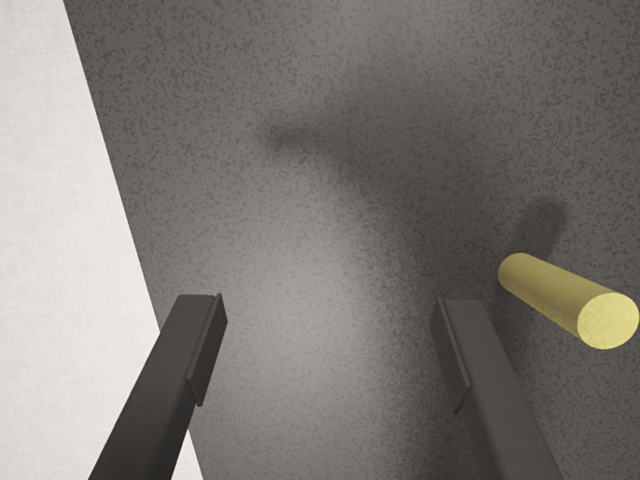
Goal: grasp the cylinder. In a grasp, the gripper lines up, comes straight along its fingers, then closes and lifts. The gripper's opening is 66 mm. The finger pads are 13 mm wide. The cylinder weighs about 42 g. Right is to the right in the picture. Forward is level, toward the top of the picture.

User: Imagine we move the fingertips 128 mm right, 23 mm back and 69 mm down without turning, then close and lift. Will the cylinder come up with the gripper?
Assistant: Yes

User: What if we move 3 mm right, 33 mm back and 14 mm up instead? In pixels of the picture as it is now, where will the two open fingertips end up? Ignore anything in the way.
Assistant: [226, 427] and [448, 434]

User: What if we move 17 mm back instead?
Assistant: [227, 356] and [429, 361]

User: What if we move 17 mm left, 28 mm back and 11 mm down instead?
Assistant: [191, 367] and [372, 371]

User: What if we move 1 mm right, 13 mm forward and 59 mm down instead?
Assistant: [262, 235] and [401, 237]
